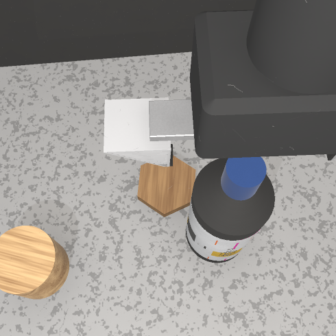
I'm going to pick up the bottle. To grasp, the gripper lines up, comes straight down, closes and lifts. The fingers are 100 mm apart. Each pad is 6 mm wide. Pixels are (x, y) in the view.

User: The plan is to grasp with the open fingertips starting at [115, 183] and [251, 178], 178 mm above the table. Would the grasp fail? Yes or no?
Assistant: Yes
